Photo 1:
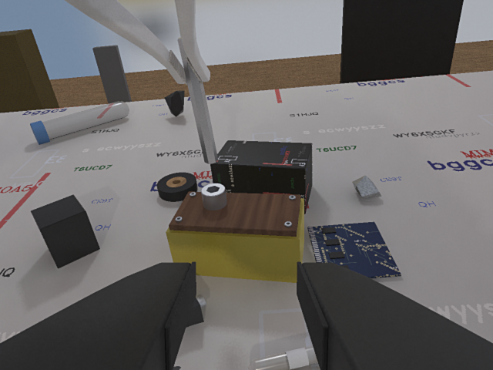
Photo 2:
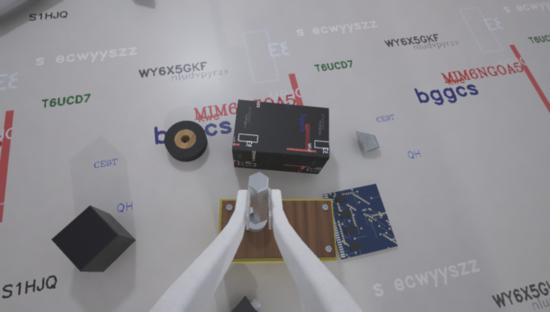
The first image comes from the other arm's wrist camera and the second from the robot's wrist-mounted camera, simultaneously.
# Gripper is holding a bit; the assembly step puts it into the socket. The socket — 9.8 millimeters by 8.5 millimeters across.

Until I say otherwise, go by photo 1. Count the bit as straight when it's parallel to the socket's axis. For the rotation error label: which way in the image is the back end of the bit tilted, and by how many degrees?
Left, 3°
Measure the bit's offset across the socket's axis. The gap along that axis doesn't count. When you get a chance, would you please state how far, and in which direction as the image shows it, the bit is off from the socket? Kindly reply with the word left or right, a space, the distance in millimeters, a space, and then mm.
right 2 mm
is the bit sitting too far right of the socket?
yes
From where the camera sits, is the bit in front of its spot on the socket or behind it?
in front
